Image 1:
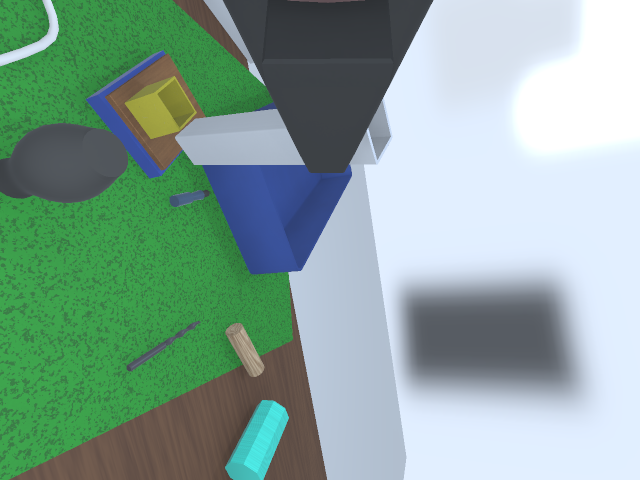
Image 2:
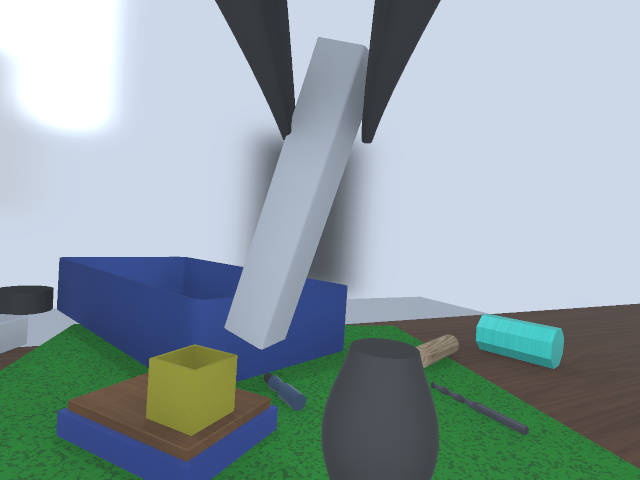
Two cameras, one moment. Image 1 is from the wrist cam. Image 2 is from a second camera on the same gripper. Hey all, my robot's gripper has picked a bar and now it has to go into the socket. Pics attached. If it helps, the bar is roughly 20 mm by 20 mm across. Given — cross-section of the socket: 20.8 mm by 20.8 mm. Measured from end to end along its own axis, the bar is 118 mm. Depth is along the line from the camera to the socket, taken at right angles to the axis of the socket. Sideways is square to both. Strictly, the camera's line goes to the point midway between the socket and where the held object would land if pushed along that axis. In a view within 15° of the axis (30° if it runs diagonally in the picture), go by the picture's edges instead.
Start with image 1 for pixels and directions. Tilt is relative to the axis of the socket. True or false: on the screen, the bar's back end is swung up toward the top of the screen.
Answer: False

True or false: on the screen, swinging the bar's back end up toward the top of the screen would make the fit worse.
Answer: False

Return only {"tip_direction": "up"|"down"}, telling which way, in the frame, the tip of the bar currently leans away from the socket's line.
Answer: {"tip_direction": "up"}

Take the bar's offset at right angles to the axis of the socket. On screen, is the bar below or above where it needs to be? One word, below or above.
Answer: below

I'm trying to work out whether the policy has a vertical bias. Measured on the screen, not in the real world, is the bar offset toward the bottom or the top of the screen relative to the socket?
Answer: Bottom

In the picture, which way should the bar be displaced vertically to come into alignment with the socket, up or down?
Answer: Up

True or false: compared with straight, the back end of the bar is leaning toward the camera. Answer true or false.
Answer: true

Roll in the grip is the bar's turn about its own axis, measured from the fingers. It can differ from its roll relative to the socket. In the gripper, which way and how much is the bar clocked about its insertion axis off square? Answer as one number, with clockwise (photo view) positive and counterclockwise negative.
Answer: 24°

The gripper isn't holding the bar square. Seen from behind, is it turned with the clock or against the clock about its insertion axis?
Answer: It's turned with the clock.
